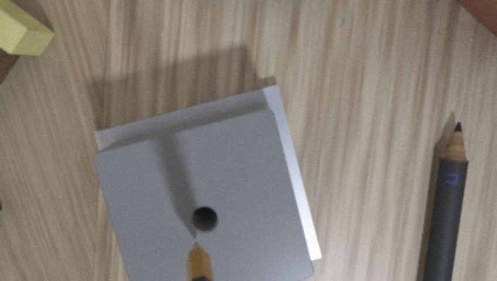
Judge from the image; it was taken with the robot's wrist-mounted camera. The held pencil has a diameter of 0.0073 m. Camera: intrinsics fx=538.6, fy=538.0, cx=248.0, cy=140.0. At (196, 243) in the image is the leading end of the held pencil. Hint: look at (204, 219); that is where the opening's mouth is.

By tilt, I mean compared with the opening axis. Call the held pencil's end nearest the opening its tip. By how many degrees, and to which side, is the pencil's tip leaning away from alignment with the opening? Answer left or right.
6 degrees, left
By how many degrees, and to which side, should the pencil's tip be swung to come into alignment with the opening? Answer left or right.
6 degrees, right
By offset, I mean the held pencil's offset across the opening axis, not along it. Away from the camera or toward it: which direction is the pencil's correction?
Toward the camera.
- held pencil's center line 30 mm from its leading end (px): (200, 278)
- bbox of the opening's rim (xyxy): [191, 207, 217, 231]
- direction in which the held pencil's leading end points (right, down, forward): [-0.13, -0.14, 0.98]
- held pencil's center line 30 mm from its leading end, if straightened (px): (187, 278)
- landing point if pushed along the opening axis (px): (196, 241)
